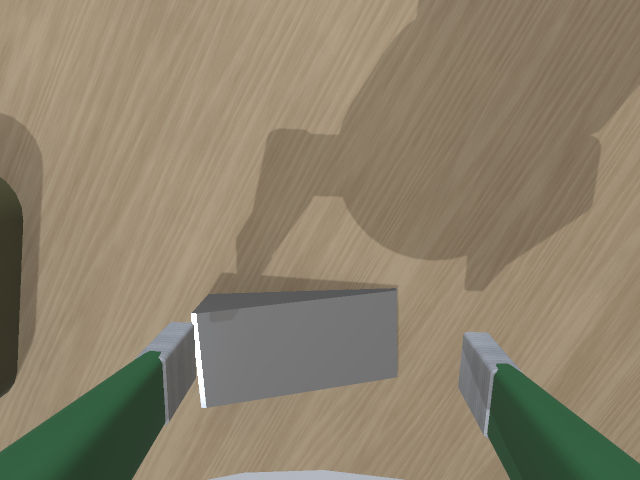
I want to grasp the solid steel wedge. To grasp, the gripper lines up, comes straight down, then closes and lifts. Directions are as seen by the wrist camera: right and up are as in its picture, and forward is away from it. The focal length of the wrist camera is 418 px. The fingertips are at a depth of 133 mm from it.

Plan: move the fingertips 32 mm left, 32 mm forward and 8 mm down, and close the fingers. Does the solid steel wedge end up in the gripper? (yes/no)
no

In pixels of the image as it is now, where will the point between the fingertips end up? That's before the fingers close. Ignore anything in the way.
(243, 352)

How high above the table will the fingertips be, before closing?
15 mm
